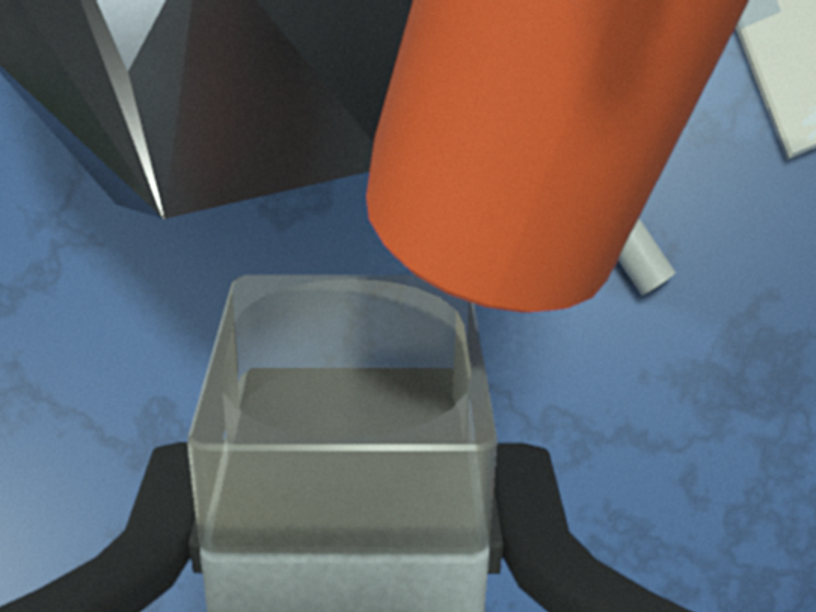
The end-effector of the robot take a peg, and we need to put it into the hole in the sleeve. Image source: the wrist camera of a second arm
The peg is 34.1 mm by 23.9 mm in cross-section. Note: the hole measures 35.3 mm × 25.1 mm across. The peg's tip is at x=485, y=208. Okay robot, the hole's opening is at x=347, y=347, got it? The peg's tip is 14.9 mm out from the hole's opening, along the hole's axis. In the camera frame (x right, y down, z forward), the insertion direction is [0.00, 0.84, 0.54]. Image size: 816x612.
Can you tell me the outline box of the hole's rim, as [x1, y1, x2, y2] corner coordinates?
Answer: [221, 279, 470, 436]

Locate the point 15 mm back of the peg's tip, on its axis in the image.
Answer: x=540, y=66

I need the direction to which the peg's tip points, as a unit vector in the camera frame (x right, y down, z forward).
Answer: [-0.24, 0.67, 0.70]

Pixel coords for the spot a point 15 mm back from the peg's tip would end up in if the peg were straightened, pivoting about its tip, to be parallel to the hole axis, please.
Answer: x=495, y=47

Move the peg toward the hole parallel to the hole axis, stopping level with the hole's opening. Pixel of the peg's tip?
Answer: x=478, y=344

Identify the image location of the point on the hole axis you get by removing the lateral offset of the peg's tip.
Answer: x=345, y=211

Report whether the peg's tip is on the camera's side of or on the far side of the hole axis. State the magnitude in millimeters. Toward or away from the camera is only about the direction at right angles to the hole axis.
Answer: Far side, 1.4 mm

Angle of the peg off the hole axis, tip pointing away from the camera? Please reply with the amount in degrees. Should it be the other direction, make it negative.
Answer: 13

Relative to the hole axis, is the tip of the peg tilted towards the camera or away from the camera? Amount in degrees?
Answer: Away, 13°

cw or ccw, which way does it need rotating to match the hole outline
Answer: ccw

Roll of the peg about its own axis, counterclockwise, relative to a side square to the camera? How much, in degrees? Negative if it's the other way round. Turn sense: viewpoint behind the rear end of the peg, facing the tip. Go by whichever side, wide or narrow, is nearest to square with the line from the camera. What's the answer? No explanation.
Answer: 11

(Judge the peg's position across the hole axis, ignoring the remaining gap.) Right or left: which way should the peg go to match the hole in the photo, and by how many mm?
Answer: Left, 13.7 mm

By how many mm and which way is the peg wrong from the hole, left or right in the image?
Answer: 13.7 mm right

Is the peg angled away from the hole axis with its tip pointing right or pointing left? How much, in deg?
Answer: Left, 15°
